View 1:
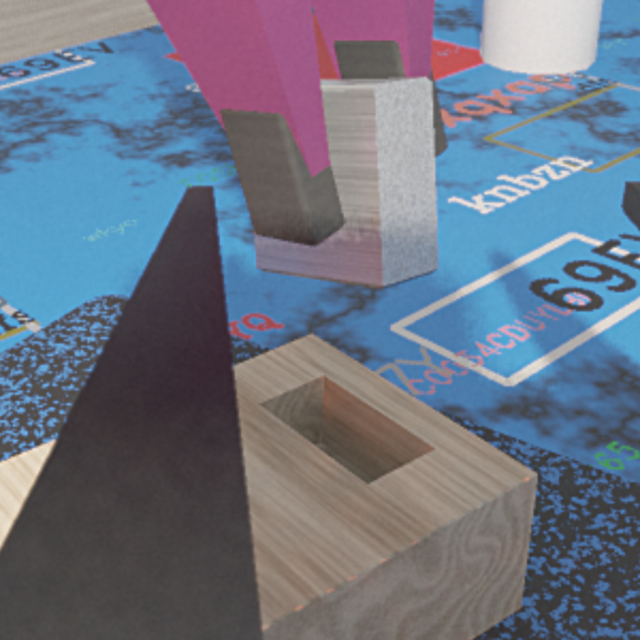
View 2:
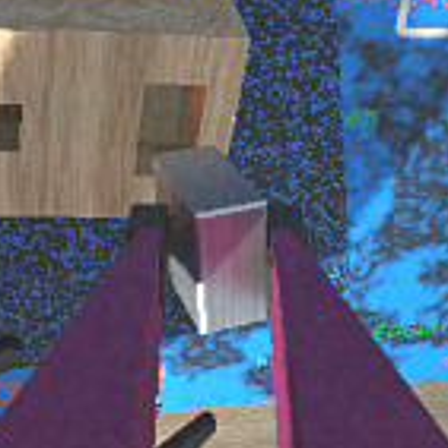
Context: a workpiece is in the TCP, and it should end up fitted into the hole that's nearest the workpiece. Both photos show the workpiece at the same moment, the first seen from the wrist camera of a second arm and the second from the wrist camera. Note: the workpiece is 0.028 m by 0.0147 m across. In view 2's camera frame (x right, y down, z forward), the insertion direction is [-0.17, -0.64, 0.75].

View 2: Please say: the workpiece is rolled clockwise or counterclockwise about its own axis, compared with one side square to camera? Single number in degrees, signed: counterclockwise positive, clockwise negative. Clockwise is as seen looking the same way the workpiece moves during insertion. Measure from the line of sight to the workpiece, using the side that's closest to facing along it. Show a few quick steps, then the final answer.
Across its leading end, its midline runs from x=159, y=208 to x=213, y=198
Square to the camera, that would run from x=163, y=219 to x=209, y=187
So it's rolled about 27° clockwise
=> -27

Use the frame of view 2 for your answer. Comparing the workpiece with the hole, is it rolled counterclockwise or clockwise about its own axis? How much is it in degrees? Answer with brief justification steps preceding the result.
Across its leading end, its midline runs from x=159, y=208 to x=213, y=198
Matched to the hole, that would run from x=159, y=205 to x=213, y=202
So it's rolled about 8° counterclockwise
=> 8 degrees counterclockwise

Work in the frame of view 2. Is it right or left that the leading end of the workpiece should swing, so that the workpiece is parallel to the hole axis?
right

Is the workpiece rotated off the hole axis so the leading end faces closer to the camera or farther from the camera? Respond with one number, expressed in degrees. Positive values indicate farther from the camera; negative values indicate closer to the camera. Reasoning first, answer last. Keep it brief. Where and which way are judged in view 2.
Leading end at x=186, y=203
30 mm back along its center line: x=229, y=265
If it were straight, that would be at x=207, y=295
The difference has a component of 20.4 px closer to the camera
At about 3.4 px/mm, that's 20.4 / 3.4 = 6.0 mm
Its rear end leans asin(6.0 / 30) = 12° that way, so its leading end points farther from the camera
=> +12

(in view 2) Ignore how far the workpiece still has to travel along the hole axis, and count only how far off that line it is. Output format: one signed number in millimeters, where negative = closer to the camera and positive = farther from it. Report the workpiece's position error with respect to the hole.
-1.0

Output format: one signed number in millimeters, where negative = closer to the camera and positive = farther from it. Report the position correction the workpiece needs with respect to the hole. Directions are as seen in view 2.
1.0

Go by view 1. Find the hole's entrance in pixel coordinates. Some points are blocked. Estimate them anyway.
x=344, y=425

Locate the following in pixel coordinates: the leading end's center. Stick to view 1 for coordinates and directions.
x=345, y=272

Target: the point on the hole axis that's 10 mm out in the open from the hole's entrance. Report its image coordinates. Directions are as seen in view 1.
x=345, y=379

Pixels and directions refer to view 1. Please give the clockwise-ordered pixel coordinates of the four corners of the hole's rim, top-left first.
x=258, y=404, x=324, y=375, x=436, y=449, x=367, y=484

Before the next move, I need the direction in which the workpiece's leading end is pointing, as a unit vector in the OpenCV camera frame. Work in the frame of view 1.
[0.08, 0.98, 0.16]

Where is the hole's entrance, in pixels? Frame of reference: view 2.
x=169, y=132

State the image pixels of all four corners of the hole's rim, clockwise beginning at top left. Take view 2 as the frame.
x=144, y=82, x=208, y=85, x=192, y=177, x=133, y=176

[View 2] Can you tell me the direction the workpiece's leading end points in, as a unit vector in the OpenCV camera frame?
[-0.32, -0.43, 0.85]

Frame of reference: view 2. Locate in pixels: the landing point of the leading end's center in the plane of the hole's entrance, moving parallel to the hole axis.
x=169, y=129

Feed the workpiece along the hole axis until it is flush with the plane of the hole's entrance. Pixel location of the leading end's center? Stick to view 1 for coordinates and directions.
x=340, y=423

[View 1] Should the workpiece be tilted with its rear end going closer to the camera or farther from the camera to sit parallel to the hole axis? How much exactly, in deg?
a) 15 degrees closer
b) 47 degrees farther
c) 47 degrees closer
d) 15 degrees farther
a

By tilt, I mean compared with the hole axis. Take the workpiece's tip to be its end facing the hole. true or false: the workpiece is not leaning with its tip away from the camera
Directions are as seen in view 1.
true
